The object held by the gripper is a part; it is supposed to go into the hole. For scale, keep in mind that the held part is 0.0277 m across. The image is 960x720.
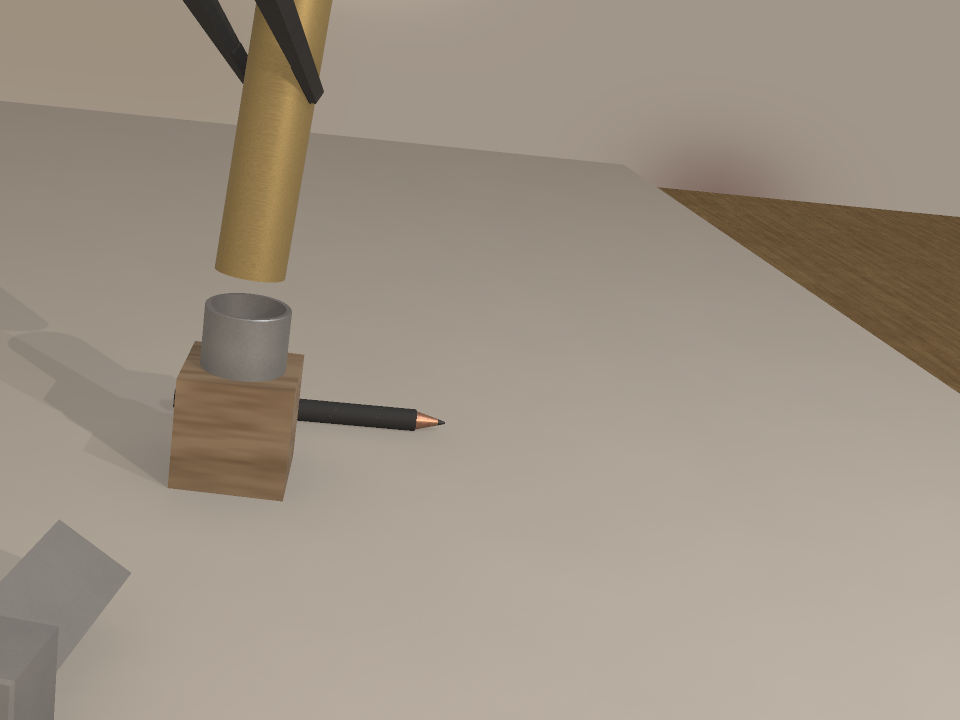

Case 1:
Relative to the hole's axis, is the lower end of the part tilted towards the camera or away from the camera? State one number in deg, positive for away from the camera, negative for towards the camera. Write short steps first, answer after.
If it were straight, the part would be seen about 73° from end-on
It's seen about 78° from end-on
Its top leans 78 - 73 = 5° away from the camera, so its lower end points towards the camera
=> -5
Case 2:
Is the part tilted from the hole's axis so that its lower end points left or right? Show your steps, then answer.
Lower end at (250, 272)
50 mm back along its center line: (270, 147)
If it were straight, that would be at (262, 147)
The difference has a component of 8.4 px right
At about 2.66 px/mm, that's 8.4 / 2.66 = 3.2 mm
Its top leans asin(3.2 / 50) = 4° that way, so its lower end points left
=> Left
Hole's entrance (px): (248, 306)
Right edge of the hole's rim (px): (286, 309)
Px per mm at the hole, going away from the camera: 0.8
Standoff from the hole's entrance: 13.4 mm
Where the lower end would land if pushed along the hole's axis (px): (247, 305)
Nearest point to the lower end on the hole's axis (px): (252, 273)
